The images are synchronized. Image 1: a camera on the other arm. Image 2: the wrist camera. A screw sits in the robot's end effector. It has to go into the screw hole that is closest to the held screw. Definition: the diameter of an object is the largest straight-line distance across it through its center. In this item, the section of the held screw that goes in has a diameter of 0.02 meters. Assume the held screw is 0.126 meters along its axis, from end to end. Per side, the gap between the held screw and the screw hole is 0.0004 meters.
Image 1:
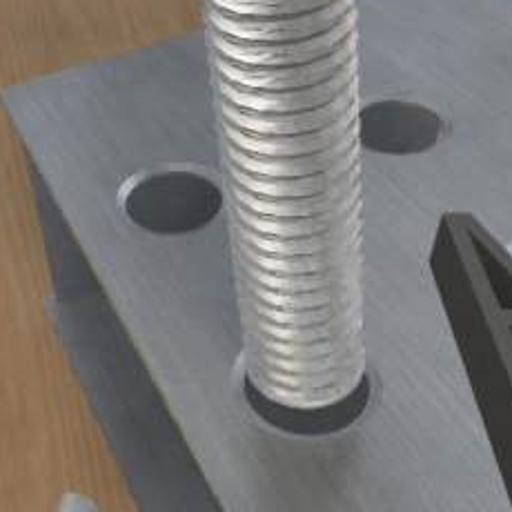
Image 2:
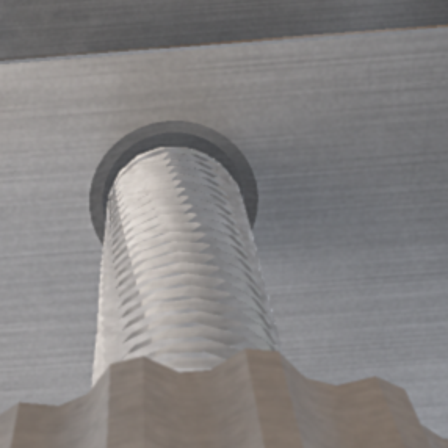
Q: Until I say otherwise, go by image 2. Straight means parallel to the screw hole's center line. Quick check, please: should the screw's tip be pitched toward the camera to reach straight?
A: Yes
